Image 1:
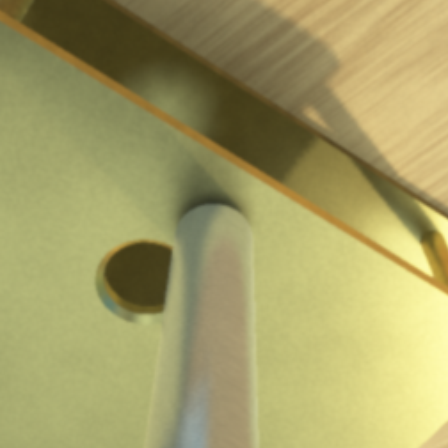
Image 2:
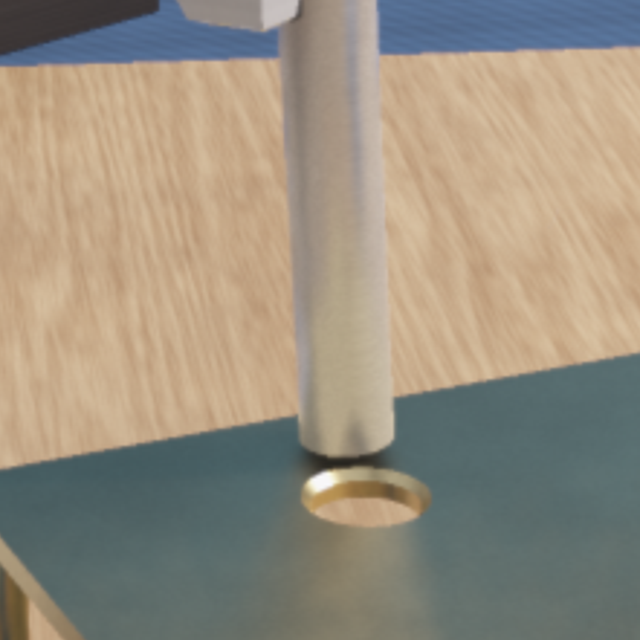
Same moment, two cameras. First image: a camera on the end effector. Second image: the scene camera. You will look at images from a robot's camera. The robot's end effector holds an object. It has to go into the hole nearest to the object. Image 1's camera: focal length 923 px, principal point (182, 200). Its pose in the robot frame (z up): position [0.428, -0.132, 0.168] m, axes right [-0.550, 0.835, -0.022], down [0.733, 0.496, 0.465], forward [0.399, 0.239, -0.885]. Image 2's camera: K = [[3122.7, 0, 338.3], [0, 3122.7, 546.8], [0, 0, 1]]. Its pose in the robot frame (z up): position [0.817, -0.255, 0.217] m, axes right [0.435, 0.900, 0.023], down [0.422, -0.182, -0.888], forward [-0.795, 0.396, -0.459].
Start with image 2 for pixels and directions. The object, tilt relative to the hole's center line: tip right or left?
Right
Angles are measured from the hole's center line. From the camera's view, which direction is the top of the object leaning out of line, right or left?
Left
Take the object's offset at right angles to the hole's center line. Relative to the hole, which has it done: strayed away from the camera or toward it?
away
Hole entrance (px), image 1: (145, 283)
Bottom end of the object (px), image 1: (213, 239)
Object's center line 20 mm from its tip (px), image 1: (209, 305)
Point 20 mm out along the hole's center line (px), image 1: (137, 358)
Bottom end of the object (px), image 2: (346, 436)
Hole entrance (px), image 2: (366, 496)
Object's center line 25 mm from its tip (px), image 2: (338, 257)
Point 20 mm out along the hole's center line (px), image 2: (370, 351)
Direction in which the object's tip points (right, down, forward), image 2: [0.04, 0.89, 0.46]
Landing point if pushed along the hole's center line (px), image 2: (346, 447)
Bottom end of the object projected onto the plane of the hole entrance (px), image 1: (213, 234)
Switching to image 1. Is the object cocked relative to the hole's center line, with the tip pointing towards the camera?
No
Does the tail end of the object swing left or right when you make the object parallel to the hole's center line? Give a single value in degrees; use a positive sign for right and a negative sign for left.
+2
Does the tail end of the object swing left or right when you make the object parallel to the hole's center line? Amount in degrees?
2° right
